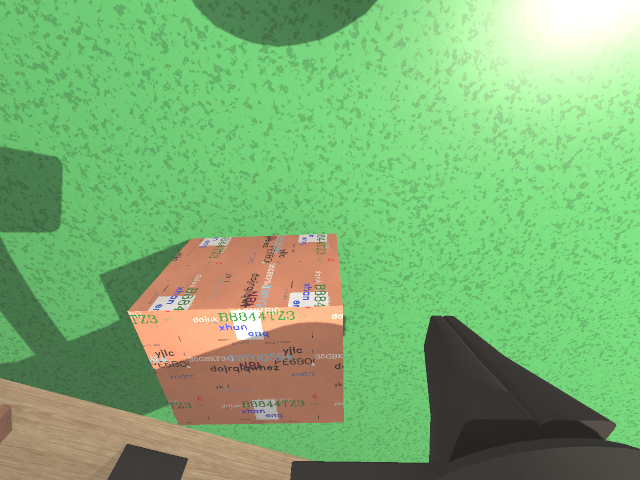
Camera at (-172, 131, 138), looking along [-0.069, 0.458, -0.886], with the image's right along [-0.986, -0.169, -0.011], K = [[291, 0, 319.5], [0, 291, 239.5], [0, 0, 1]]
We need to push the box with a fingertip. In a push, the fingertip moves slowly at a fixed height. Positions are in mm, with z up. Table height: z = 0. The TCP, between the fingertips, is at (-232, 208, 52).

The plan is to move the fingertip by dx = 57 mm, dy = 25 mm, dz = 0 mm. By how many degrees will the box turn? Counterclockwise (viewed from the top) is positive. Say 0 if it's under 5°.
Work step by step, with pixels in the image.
The push goes from (437, 330) to (287, 355).
In the image, it goes mostly left.
The center of mass is at (262, 323). Projected to the push's height, it's at (252, 362).
The push's line passes through the center of mass.
Pushing left, through the center of mass, slides it with almost no turn.
Answer: 0
